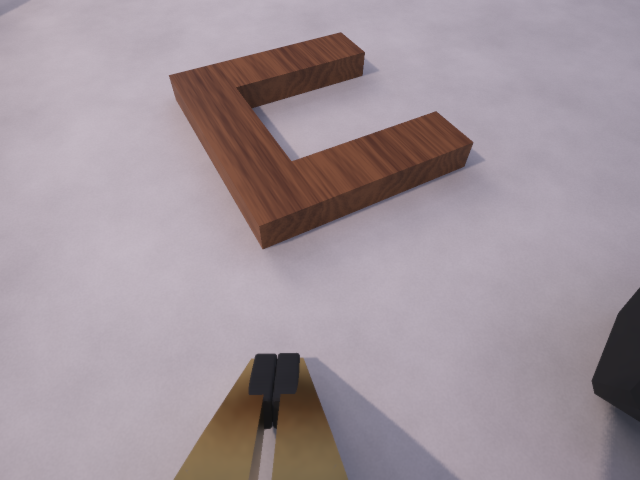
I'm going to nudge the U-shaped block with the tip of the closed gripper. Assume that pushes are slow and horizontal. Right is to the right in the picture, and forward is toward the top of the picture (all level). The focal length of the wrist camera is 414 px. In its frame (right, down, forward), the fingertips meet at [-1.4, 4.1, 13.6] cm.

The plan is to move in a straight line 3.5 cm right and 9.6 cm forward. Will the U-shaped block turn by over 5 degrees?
Yes.

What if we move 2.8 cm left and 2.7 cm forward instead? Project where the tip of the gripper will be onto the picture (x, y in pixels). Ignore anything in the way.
[206, 293]

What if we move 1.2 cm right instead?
[315, 365]

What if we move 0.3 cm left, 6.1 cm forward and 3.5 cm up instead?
[275, 160]
